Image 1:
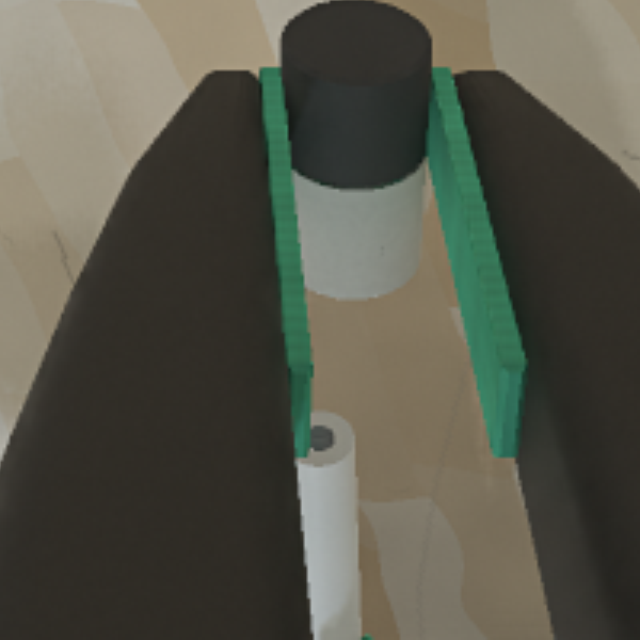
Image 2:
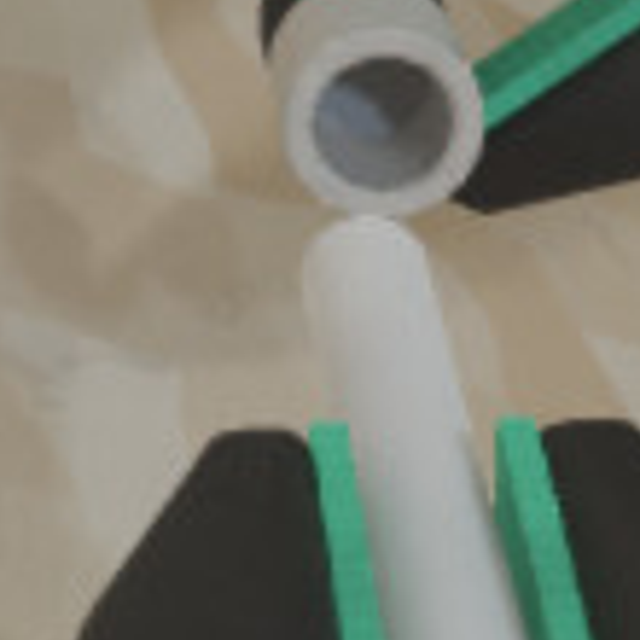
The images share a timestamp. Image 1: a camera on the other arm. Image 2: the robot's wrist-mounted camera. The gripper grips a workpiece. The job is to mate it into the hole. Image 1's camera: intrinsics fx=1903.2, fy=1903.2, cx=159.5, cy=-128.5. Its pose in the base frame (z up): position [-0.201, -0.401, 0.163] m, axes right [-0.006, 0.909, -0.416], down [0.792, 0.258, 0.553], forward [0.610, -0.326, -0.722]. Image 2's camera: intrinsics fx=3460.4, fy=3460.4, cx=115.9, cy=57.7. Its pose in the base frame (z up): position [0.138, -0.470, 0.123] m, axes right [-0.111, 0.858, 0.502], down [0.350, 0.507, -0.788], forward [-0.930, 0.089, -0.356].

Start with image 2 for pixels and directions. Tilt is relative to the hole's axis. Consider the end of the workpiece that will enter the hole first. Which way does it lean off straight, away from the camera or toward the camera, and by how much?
Toward the camera, 4°

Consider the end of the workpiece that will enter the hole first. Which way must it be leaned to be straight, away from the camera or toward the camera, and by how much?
Away from the camera, 4°
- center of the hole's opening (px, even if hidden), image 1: (349, 254)
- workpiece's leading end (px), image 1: (318, 438)
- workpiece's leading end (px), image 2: (364, 274)
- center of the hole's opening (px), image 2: (383, 127)
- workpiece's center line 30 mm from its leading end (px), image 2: (422, 532)
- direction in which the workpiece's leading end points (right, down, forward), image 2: [-0.03, -0.36, 0.93]
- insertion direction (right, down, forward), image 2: [-0.02, -0.30, 0.96]
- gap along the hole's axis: 0.026 m
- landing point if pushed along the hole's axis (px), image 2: (325, 127)
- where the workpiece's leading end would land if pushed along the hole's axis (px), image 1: (323, 233)

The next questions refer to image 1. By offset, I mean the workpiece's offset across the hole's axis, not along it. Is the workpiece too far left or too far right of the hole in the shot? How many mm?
Left, 2 mm

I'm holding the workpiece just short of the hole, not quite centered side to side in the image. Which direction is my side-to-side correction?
Rightward.
